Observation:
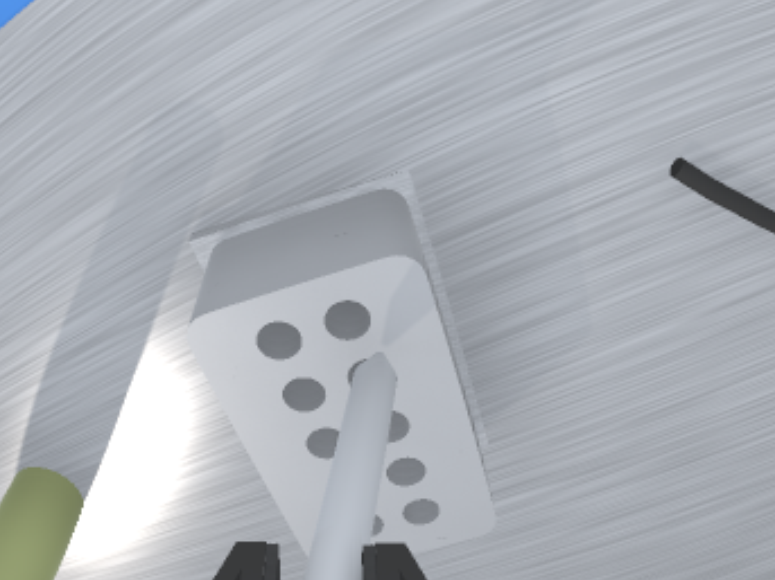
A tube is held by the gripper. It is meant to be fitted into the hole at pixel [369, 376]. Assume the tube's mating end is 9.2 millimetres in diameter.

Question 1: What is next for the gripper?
Tilt the tube's tail end 10° to the right, pivoting on its tip. Shift the tube 3 mm to the left and 7 mm further from the camera. Then push it straight in.
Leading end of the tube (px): (379, 356)
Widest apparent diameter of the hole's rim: 44 px
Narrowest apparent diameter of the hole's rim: 36 px
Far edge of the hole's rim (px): (371, 394)
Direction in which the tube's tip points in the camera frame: [0.17, -0.60, 0.78]
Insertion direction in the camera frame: [0.00, -0.60, 0.80]
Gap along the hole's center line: 2 mm
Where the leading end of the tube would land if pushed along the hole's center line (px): (379, 351)
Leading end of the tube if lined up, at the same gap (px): (369, 382)
